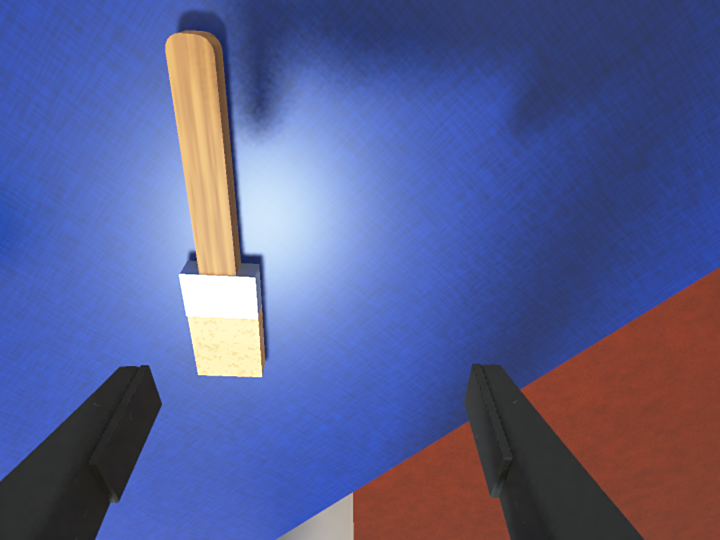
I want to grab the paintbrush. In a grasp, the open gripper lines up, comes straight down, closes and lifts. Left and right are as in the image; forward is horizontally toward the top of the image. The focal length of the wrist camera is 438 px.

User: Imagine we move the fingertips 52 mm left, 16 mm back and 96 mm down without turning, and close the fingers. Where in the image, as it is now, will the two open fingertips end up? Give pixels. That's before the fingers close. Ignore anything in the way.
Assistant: (129, 260) and (316, 260)

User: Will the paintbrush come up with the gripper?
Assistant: Yes.

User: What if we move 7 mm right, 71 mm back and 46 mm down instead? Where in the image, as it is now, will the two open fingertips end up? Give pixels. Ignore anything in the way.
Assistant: (245, 413) and (441, 412)

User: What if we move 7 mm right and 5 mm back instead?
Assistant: (185, 396) and (488, 394)

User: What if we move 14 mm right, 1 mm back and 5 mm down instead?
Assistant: (208, 373) and (506, 372)

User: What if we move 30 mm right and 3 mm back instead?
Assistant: (258, 389) and (562, 387)
